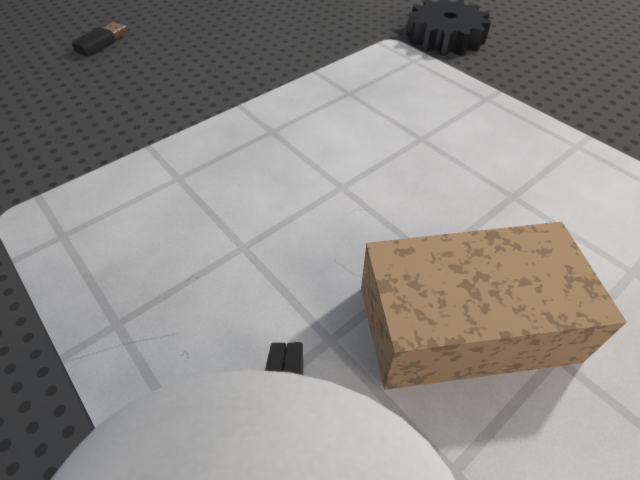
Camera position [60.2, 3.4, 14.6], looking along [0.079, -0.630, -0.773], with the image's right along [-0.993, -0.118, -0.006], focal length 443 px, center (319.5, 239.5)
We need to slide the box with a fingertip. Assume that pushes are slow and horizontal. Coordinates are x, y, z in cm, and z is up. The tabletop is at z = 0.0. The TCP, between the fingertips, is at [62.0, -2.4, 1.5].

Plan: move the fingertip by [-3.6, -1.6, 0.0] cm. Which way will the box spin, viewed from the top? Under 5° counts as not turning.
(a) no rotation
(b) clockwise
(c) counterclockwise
a

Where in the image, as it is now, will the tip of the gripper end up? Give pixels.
[401, 323]

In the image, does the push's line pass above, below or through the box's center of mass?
Through it
